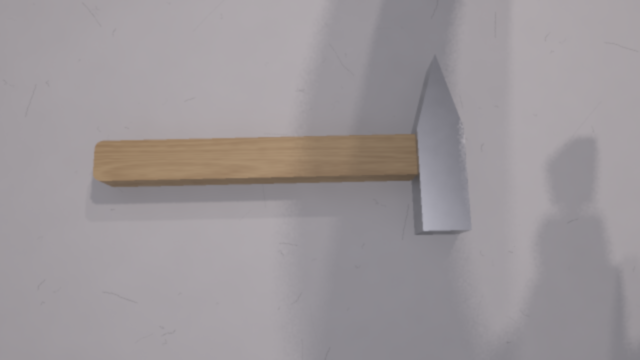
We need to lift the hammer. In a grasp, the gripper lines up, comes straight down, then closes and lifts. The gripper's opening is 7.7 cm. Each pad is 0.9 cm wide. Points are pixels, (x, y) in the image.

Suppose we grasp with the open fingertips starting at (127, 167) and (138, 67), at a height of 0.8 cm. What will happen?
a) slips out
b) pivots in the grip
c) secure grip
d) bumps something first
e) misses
d
